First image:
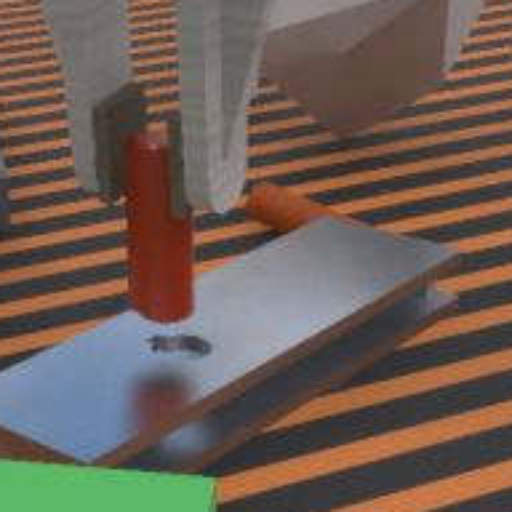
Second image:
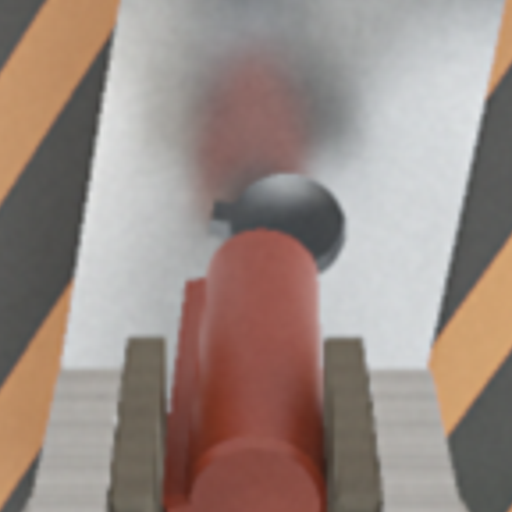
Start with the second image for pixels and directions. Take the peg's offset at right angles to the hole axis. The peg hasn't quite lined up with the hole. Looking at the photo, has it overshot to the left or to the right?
It has overshot to the left.
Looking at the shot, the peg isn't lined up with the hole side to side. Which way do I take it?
Right
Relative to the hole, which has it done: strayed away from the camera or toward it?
away
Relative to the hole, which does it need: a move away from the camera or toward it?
toward
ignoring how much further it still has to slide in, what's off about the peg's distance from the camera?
it's too far
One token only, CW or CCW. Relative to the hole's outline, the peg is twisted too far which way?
CCW
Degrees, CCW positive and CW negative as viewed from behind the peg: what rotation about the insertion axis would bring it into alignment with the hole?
-19°
